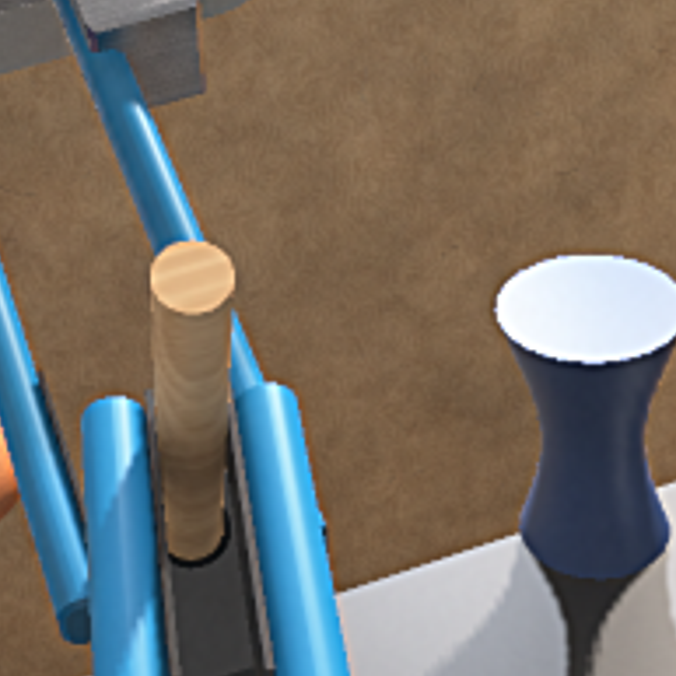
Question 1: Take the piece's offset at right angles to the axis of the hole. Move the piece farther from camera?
Yes
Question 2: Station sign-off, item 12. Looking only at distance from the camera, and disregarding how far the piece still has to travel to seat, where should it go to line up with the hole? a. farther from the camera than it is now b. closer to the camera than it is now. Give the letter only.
a
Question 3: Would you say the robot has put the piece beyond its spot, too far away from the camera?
No
